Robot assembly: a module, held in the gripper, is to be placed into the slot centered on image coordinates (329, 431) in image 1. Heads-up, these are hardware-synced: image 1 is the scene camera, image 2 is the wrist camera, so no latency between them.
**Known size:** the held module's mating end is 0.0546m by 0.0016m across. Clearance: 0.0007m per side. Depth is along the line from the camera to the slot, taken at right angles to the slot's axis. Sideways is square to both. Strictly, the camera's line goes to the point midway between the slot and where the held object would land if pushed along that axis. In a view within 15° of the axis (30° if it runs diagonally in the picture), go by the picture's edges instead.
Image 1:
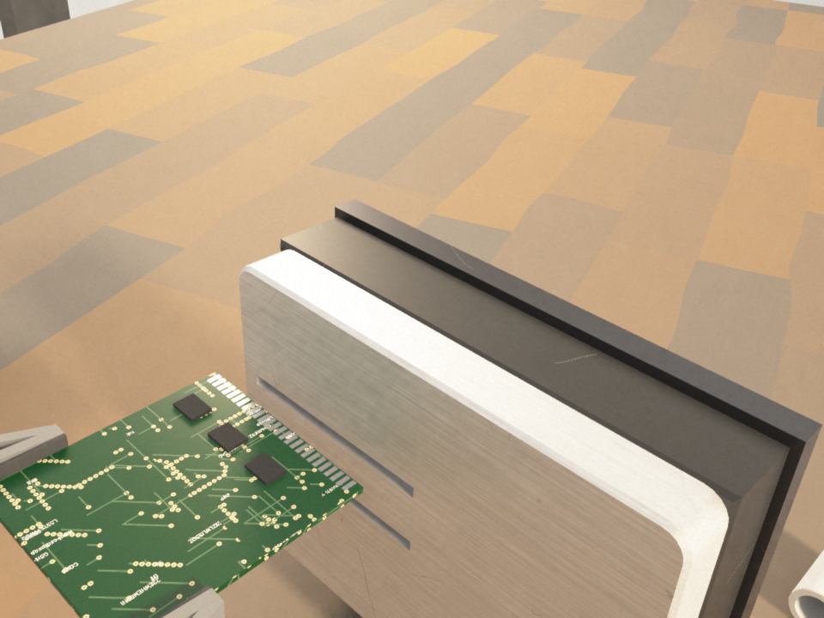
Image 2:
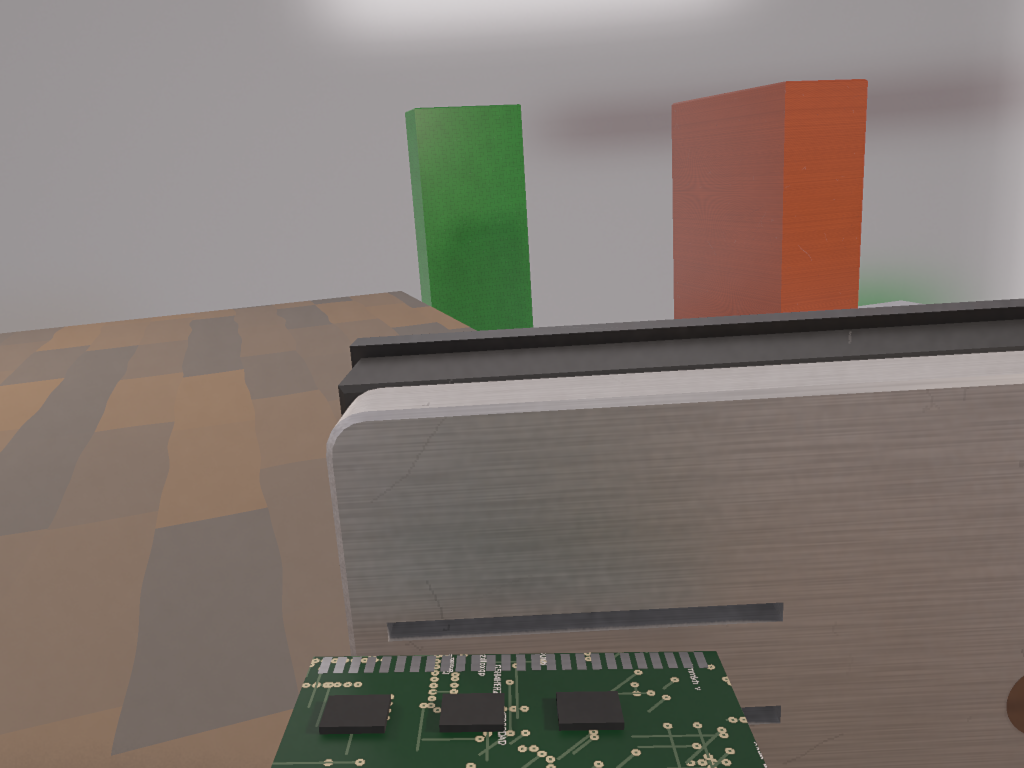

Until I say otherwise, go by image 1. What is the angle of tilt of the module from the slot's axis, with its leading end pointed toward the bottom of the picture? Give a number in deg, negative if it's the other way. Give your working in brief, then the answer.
Leading end at [285, 427]
50 mm back along its center line: [96, 538]
If it were straight, that would be at [93, 534]
The difference has a component of 5.0 px toward the bottom of the picture
At about 4.88 px/mm, that's 5.0 / 4.88 = 1.0 mm
Its rear end leans asin(1.0 / 50) = 1° that way, so its leading end points toward the top of the picture
Answer: -1
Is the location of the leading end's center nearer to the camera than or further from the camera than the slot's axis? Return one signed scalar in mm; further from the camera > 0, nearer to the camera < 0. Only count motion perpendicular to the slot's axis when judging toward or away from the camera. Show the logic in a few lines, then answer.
Image 1: leading end at [285, 427], slot at [329, 431]
Image 2: leading end at [515, 658], slot at [584, 622]
Let g be the gap along the axis, d the offset away from image 1's camera, and s the offset downward in image 1
s ≈ -6.0 mm
In image 1 it looks 8.5 mm out along the axis: 0.87 g + 0.5 d + 0.01 s = 8.5
In image 2 it looks -10.0 mm across the axis (right is positive): -0.74 d + 0.67 s = -10.0
Solving: g = 5.2 mm, d = 8.1 mm
Answer: 8.1
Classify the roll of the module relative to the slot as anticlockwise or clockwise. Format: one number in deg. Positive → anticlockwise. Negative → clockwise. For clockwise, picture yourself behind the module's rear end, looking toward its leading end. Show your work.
Across its leading end, its midline runs from [218, 375] to [361, 487]
Matched to the slot, that would run from [219, 379] to [361, 483]
So it's rolled about 3° clockwise
Answer: -3
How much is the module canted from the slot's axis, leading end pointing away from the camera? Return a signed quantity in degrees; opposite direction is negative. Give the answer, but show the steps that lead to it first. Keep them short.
Leading end at [285, 427]
50 mm back along its center line: [96, 538]
If it were straight, that would be at [93, 534]
The difference has a component of 0.3 px nearer to the camera
At about 1.35 px/mm, that's 0.3 / 1.35 = 0.2 mm
Its rear end leans asin(0.2 / 50) = 0° that way
Answer: 0
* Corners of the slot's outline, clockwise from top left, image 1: [256, 374], [413, 488], [413, 498], [257, 384]
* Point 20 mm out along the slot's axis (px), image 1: [261, 471]
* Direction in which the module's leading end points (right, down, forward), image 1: [0.69, -0.37, 0.63]
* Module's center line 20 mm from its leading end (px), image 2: [517, 762]
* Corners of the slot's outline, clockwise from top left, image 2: [386, 622], [783, 602], [783, 621], [388, 641]
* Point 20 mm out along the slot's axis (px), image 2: [597, 712]
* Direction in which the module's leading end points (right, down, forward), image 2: [-0.01, -0.26, 0.97]
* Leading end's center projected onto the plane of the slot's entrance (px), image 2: [515, 636]
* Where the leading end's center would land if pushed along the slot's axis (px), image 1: [302, 418]
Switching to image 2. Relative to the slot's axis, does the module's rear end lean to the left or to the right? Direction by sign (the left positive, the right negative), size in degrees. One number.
-1
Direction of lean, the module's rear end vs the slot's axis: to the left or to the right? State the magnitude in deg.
Right, 1°
